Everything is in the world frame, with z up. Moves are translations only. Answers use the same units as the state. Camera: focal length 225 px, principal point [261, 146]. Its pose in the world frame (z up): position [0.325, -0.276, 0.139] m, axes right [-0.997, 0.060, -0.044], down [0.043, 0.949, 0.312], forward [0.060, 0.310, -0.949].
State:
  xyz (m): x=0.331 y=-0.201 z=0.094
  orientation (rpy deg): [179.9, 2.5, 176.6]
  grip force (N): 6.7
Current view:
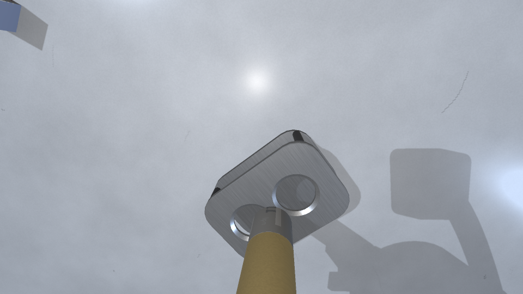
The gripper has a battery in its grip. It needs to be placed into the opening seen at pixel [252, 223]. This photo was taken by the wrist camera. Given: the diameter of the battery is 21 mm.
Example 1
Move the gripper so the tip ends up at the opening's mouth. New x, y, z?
x=0.343 y=-0.195 z=0.085
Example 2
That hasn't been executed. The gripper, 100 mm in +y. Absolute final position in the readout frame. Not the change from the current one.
x=0.331 y=-0.101 z=0.094
